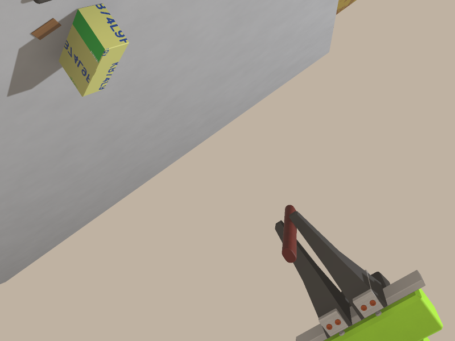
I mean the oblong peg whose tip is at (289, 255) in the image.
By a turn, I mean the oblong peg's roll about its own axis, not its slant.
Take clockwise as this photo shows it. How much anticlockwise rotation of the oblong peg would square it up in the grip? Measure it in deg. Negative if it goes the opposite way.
4
